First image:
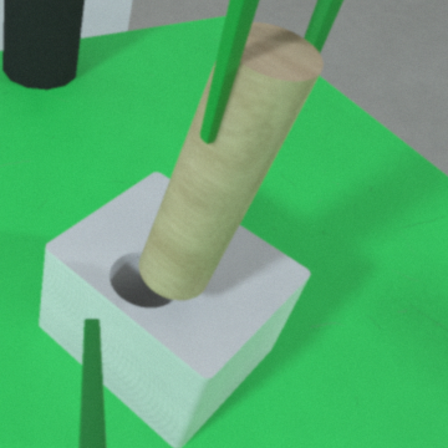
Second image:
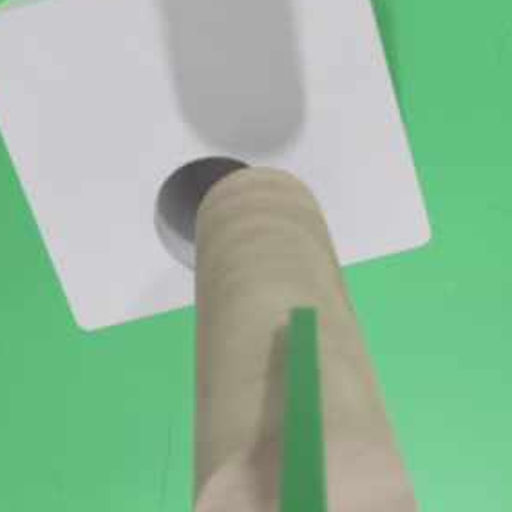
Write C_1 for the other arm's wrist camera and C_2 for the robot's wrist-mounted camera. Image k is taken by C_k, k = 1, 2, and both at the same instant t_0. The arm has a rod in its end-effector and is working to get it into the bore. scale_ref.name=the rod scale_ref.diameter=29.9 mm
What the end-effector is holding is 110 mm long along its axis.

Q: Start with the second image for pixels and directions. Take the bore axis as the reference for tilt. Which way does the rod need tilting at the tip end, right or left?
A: Right

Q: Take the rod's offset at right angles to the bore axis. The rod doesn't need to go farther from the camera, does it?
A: Yes, it does.

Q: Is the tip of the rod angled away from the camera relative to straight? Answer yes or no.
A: yes

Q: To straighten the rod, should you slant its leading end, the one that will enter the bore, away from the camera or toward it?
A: toward

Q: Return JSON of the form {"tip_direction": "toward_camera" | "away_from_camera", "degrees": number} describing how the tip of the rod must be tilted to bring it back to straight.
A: {"tip_direction": "toward_camera", "degrees": 2.5}

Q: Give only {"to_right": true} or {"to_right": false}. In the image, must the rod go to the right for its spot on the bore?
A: {"to_right": false}
